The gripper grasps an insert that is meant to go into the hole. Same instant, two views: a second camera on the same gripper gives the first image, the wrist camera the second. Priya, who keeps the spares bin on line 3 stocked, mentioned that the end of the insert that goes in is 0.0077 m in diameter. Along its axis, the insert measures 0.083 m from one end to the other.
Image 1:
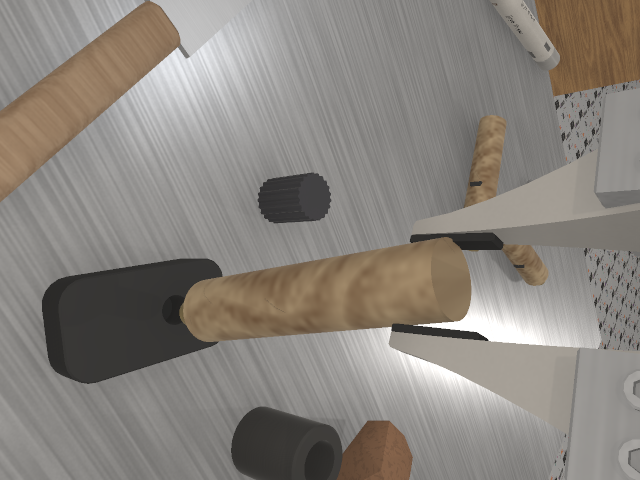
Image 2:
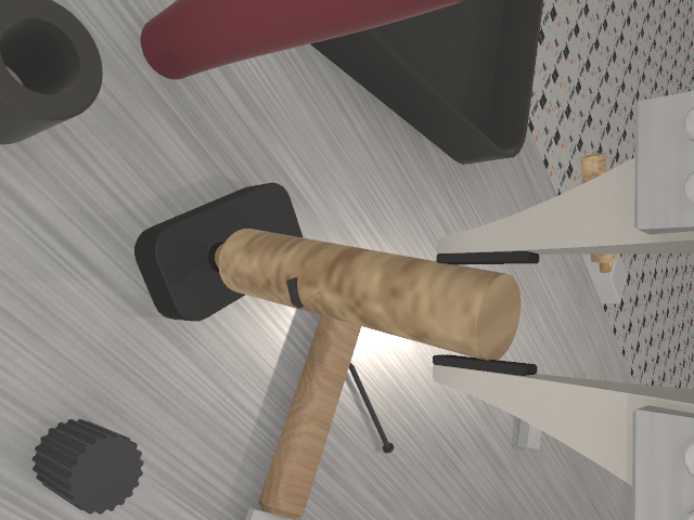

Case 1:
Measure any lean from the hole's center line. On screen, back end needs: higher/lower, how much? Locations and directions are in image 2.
Higher, 9°
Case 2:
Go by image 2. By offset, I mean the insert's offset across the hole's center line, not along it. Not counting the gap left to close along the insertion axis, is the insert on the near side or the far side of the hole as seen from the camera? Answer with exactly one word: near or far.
near
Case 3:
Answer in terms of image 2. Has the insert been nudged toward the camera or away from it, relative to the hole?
Toward it
